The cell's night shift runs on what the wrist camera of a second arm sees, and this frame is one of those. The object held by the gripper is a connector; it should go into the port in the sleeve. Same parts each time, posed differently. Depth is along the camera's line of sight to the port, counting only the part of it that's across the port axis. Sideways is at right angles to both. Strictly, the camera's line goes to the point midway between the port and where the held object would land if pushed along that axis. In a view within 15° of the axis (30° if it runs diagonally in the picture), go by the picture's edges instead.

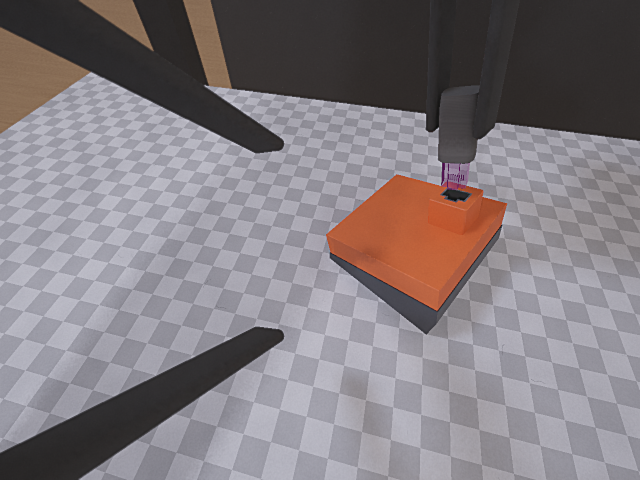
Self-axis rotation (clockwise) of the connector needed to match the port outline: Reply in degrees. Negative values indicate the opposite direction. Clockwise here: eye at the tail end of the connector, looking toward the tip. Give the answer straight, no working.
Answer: +14
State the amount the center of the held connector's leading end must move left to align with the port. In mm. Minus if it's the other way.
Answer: -1
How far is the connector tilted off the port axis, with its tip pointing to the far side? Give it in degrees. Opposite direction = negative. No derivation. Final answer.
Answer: -2
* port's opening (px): (456, 194)
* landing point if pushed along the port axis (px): (453, 195)

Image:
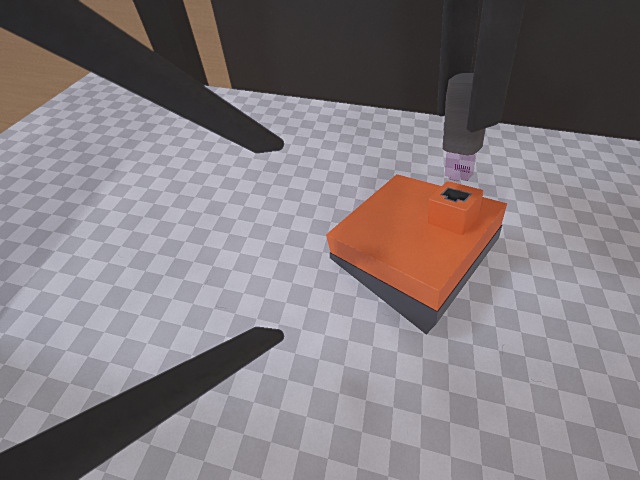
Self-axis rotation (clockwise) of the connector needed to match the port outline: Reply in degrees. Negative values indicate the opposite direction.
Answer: 0
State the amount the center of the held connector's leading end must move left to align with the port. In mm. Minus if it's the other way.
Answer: 0
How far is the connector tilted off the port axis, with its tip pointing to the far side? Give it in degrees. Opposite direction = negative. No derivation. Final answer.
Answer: 0
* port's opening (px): (456, 194)
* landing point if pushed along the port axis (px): (456, 194)

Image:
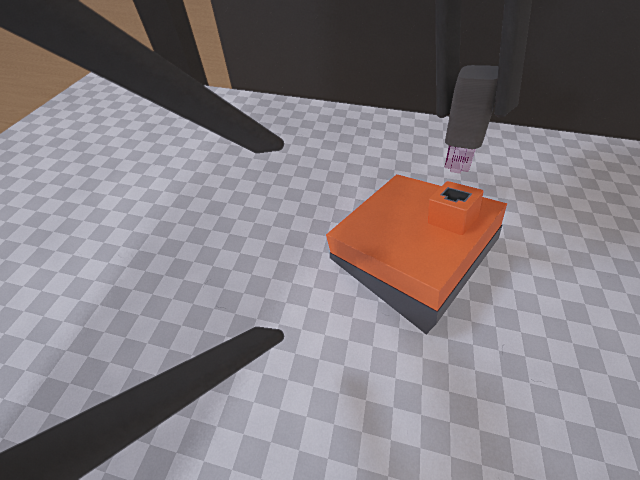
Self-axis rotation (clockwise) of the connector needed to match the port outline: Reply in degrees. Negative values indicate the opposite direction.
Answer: +14
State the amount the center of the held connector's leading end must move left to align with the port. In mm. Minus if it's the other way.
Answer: -1
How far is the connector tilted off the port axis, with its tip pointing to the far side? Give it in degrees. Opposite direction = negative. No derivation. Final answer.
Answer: +8
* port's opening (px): (456, 194)
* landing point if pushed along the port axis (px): (454, 190)
